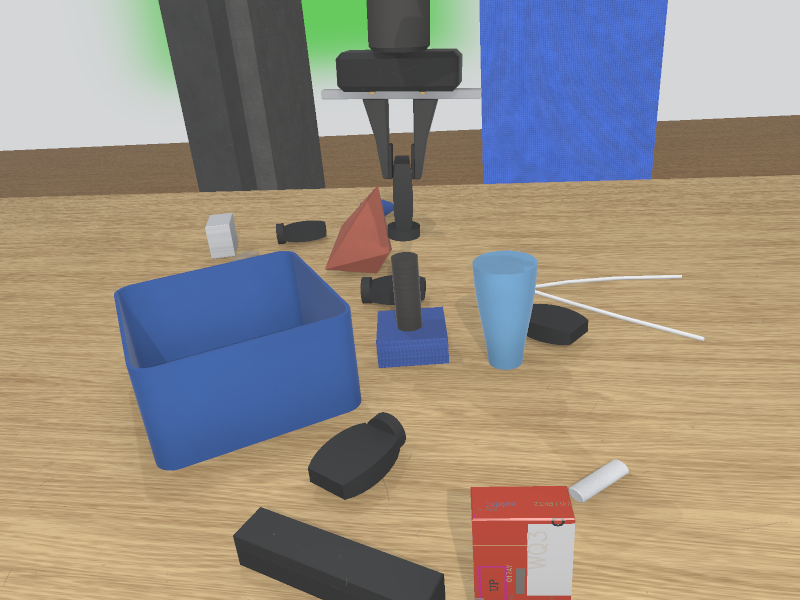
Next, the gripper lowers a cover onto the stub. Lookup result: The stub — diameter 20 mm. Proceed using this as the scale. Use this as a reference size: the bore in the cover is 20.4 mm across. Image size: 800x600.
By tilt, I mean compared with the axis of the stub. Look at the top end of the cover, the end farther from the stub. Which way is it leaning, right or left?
Right
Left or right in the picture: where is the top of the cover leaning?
Right
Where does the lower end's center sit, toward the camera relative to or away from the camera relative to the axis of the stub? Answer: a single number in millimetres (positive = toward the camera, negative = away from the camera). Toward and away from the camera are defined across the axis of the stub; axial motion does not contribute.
-15.0
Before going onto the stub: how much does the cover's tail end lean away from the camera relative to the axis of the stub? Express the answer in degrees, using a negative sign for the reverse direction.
0
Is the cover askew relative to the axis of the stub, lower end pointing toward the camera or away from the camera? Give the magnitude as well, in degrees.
0°
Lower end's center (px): (403, 235)
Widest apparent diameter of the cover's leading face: 32 px
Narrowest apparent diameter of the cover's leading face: 11 px
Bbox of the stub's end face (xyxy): [390, 251, 417, 261]
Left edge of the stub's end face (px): (390, 257)
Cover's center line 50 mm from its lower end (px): (402, 170)
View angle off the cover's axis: 70°
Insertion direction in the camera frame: [0.08, 0.90, 0.42]
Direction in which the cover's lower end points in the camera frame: [0.03, 0.90, 0.43]
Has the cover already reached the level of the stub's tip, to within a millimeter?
No
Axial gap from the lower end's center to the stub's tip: 11.0 mm
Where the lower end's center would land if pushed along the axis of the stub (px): (404, 249)
